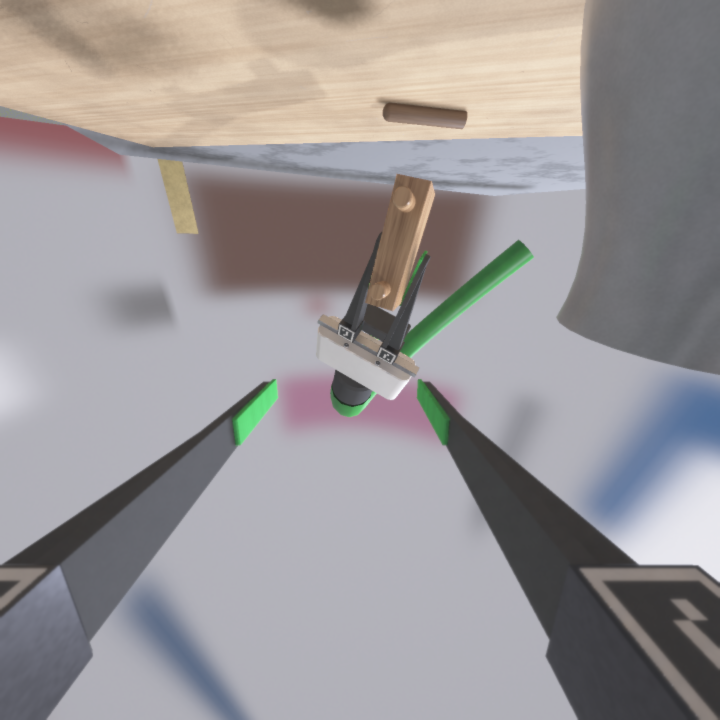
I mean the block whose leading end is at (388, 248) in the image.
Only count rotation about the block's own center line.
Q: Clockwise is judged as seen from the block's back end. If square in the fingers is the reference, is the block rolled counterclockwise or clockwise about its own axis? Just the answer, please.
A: clockwise
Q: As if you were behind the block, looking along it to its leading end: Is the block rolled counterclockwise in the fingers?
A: no
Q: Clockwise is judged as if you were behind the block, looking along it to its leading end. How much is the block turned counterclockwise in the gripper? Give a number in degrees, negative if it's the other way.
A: -10.6
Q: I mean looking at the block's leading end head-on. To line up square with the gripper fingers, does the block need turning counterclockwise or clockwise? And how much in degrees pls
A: clockwise, 10.6 degrees
